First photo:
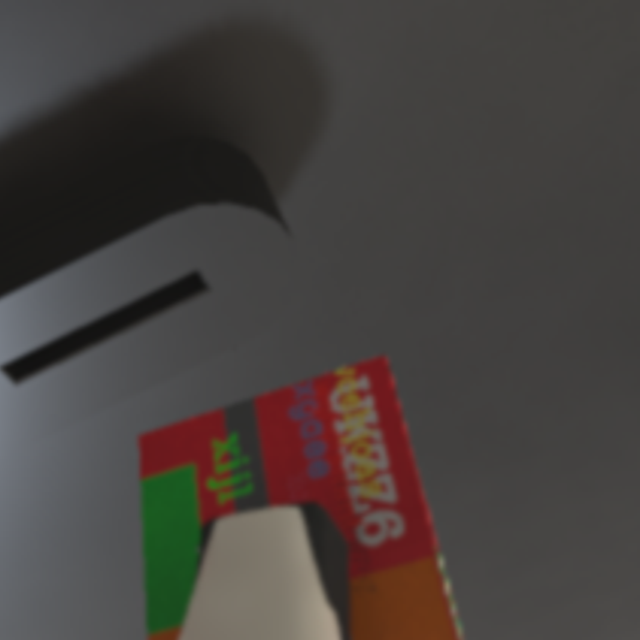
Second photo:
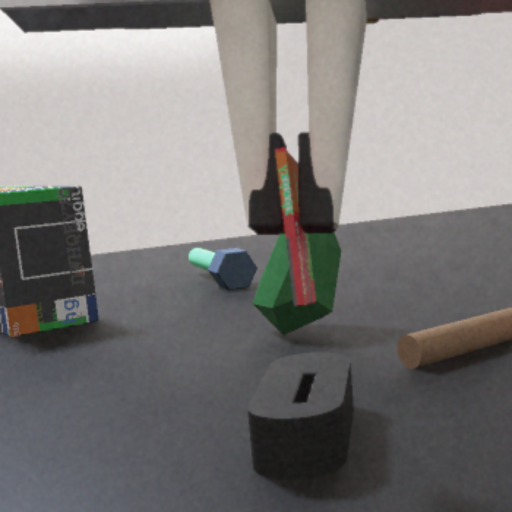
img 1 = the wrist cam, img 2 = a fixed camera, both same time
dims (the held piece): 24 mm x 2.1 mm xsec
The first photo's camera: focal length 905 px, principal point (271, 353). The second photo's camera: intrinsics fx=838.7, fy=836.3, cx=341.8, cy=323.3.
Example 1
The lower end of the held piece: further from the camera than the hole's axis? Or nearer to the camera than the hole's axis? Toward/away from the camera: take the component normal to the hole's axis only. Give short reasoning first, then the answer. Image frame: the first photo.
The first photo: leading end at (261, 400), hole at (104, 328)
The second photo: leading end at (305, 304), hole at (304, 386)
Let g be the gap along the axis, d the offset away from the first photo's camera, and s the offset to the right in the first photo
s ≈ 13.4 mm
In the first photo it looks 8.9 mm out along the axis: 0.67 g + 0.74 d - 0.07 s = 8.9
In the second photo it looks 17.9 mm out along the axis: 0.96 g + 0.11 d - 0.26 s = 17.9
Solving: g = 23.2 mm, d = -7.7 mm
Answer: nearer
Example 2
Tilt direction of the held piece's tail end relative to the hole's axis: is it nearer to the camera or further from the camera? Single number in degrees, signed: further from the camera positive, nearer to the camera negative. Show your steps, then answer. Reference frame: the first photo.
If it were straight, the held piece would be seen about 49° from end-on
It's seen about 54° from end-on
Its tail end leans 54 - 49 = 5° further from the camera, so its leading end points nearer to the camera
Answer: 5
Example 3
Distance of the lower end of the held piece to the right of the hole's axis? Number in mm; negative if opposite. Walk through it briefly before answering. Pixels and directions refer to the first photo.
Leading end at (261, 400), hole at (104, 328)
Gap along the axis ≈ 23.0 mm
Pushed straight in, it lands at (210, 250)
Its miss has a component of 121.7 px to the right
Scale that way ≈ 9.06 px/mm
Offset = 121.7 / 9.06 = 13.4 mm
Answer: 13.4
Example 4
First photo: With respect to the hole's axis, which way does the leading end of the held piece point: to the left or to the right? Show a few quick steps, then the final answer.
Leading end at (261, 400)
10 mm back along its center line: (275, 495)
If it were straight, that would be at (290, 485)
The difference has a component of 16.2 px to the left
At about 11.87 px/mm, that's 16.2 / 11.87 = 1.4 mm
Its tail end leans asin(1.4 / 10) = 8° that way, so its leading end points to the right
Answer: right
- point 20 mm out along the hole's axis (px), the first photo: (130, 462)
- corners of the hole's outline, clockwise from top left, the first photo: (0, 367), (197, 271), (209, 289), (16, 383)
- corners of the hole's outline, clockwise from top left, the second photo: (303, 373), (315, 372), (306, 402), (292, 402)
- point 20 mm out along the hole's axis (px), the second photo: (298, 305)
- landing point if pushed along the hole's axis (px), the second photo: (313, 405)
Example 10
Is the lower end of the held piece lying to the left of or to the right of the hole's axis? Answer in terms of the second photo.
right
